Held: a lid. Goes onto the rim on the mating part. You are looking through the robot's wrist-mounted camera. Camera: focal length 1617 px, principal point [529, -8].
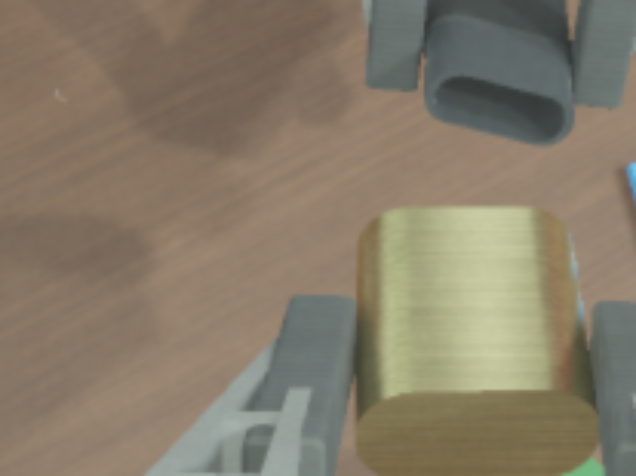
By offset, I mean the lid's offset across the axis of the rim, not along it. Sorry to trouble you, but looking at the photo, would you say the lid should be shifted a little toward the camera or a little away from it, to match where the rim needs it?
away
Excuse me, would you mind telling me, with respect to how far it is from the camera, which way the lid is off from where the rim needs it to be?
Too near the camera
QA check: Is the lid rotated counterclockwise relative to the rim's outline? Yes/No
Yes
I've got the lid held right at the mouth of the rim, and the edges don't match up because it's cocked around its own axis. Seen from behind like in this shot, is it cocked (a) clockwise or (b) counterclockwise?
b
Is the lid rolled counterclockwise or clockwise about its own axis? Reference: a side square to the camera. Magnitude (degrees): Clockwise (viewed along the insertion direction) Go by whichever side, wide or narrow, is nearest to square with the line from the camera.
clockwise, 6°
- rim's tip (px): [500, 109]
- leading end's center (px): [464, 249]
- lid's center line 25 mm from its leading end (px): [477, 417]
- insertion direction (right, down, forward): [-0.04, -0.54, 0.84]
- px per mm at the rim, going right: 7.8
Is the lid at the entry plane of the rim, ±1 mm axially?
no
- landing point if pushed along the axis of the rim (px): [462, 98]
